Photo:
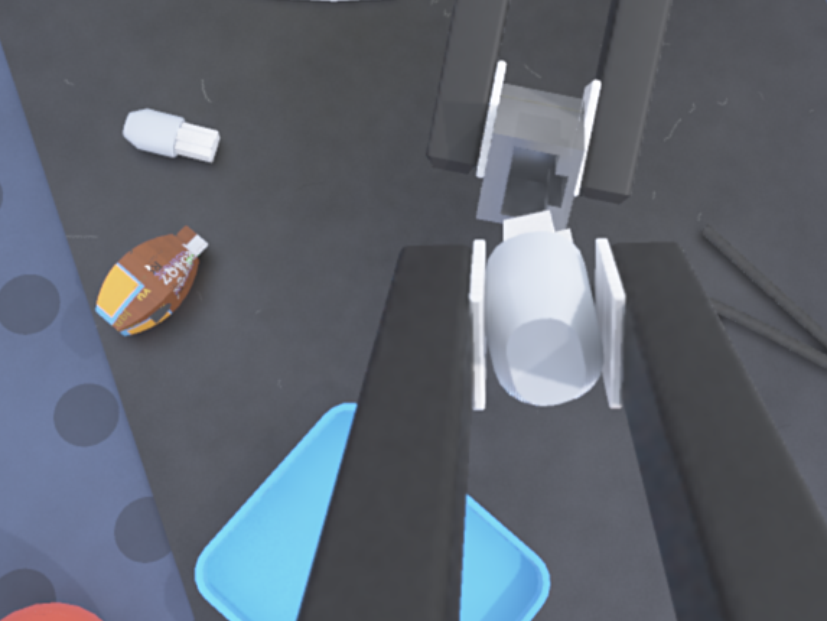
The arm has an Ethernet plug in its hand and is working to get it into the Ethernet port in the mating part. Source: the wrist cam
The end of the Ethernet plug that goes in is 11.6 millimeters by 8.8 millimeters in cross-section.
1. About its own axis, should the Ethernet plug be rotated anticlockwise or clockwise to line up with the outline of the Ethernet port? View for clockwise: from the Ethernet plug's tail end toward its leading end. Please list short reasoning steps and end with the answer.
Across its leading end, its midline runs from [505, 259] to [565, 246]
Matched to the Ethernet port, that would run from [505, 247] to [565, 258]
So it's rolled about 24° anticlockwise
Final answer: Clockwise
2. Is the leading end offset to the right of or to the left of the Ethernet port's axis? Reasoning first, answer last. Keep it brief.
Leading end at [535, 252], Ethernet port at [529, 185]
Gap along the axis ≈ 22.2 mm
Pushed straight in, it lands at [540, 185]
Its miss has a component of 10.9 px to the right
Scale that way ≈ 6.19 px/mm
Offset = 10.9 / 6.19 = 1.8 mm
Final answer: Right
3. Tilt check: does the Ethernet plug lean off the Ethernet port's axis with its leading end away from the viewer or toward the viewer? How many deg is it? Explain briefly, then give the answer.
If it were straight, the Ethernet plug would be seen about 29° from end-on
It's seen about 19° from end-on
Its tail end leans 29 - 19 = 10° toward the viewer, so its leading end points away from the viewer
Final answer: Away, 10°
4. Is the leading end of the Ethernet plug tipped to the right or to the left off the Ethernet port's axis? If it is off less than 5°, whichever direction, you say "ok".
ok
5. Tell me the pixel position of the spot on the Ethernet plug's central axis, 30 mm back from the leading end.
[544, 338]
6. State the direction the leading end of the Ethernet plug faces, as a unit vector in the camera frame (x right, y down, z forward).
[0.01, -0.35, 0.94]
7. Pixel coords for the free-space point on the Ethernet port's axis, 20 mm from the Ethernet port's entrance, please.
[523, 245]
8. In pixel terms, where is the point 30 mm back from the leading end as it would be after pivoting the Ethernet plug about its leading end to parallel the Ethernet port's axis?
[526, 377]
